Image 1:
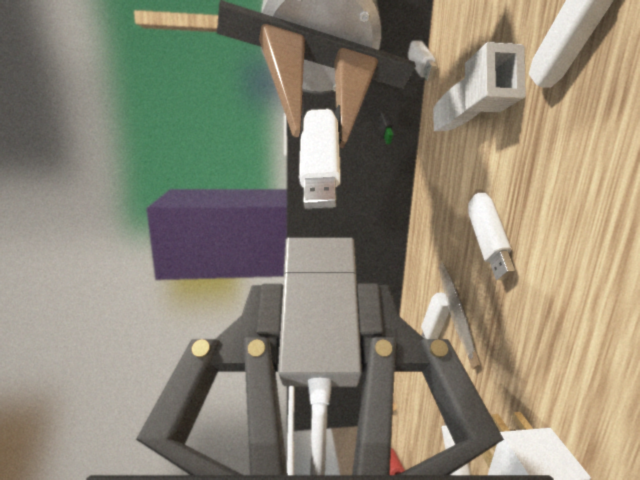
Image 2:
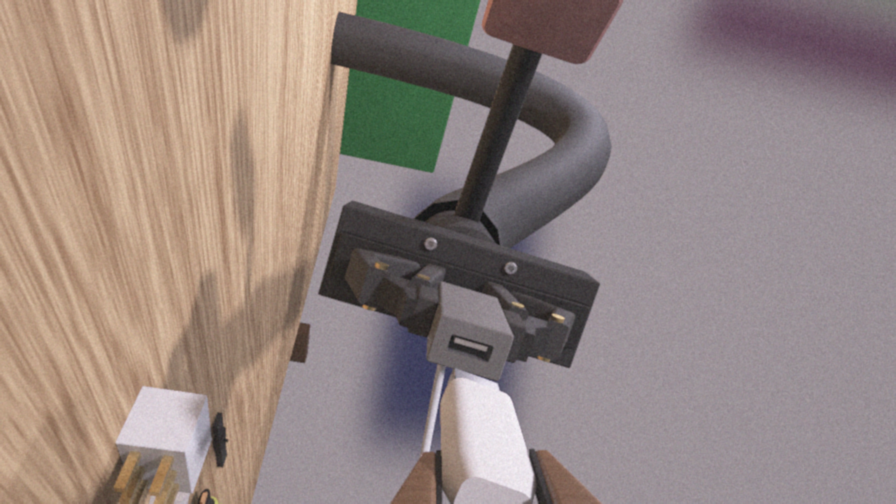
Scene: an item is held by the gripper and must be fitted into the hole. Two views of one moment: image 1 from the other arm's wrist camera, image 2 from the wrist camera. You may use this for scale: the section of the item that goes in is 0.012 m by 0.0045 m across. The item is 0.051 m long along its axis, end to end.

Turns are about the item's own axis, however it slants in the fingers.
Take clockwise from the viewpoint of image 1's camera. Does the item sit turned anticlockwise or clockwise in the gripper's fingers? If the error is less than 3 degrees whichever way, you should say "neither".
anticlockwise
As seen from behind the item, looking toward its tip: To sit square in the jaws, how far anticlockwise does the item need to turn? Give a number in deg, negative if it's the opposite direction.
+22
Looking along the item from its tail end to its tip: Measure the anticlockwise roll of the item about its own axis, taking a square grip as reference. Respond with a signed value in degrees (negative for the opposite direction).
-22
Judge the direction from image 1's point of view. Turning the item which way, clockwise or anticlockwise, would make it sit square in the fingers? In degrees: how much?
22 degrees clockwise
